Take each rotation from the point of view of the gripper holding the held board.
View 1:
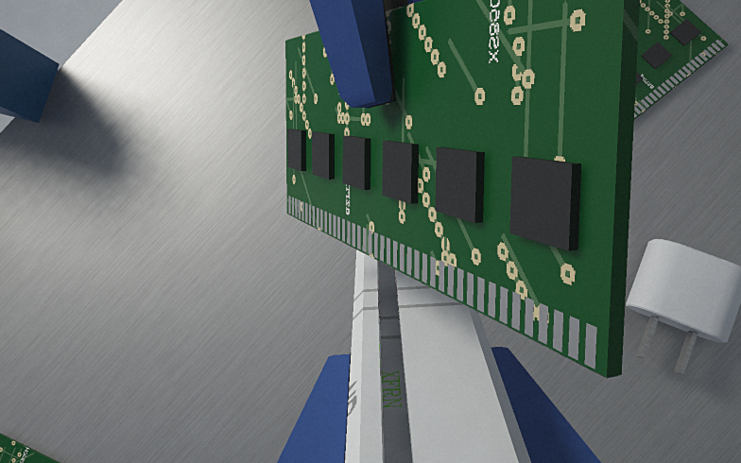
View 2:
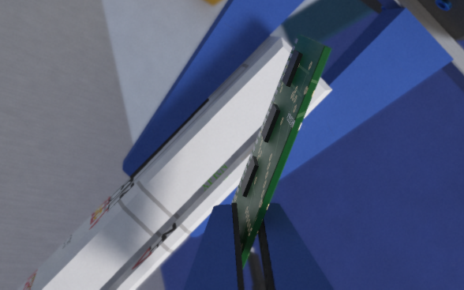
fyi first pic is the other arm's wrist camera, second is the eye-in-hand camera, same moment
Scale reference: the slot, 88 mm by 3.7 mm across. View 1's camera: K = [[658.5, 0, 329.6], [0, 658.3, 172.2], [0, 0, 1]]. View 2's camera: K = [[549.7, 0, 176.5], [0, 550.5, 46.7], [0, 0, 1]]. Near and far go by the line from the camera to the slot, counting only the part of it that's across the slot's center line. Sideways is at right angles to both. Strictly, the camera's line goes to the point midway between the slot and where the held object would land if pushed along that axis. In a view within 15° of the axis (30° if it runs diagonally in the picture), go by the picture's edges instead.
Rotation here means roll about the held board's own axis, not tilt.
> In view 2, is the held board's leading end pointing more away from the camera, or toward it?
Away

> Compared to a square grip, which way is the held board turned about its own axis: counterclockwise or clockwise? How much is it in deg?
Clockwise, 24°
